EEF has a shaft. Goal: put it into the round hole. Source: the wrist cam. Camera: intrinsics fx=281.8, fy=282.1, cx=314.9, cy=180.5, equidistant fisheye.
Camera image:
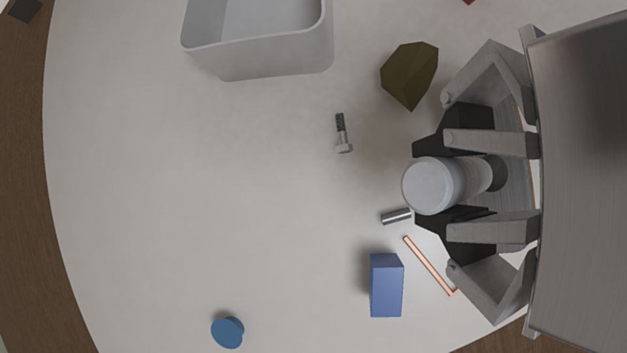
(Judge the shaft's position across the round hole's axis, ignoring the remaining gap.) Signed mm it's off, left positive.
4.2 mm
